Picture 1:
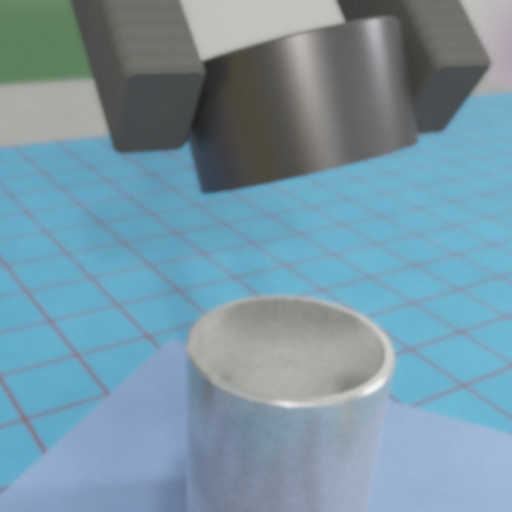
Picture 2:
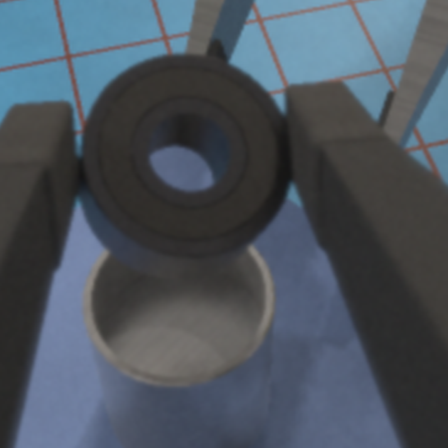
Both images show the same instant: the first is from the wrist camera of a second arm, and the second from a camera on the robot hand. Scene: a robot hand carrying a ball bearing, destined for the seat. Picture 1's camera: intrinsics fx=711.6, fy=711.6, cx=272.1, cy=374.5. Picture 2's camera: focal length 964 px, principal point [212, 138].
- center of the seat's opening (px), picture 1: [291, 342]
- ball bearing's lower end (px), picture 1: [308, 166]
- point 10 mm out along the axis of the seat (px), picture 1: [296, 287]
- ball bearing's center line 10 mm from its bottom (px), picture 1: [292, 88]
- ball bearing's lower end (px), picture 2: [176, 182]
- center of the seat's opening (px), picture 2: [178, 294]
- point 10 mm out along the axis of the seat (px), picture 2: [175, 264]
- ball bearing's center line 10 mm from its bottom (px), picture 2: [185, 161]
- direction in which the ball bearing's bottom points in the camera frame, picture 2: [-0.16, 0.33, 0.93]
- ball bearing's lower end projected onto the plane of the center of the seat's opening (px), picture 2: [184, 281]
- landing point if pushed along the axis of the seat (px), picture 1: [291, 352]
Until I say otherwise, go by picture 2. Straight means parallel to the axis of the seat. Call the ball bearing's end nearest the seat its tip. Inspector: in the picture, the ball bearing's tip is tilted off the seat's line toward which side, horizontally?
Left
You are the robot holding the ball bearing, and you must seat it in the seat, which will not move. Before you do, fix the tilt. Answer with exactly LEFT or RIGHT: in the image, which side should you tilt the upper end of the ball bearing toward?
LEFT
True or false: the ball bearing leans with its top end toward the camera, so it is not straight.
True
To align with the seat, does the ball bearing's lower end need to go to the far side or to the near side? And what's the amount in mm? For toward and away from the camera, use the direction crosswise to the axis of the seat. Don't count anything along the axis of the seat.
near side, 3 mm
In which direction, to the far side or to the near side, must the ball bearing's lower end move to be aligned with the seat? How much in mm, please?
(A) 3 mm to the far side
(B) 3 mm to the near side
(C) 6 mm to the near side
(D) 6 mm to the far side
B
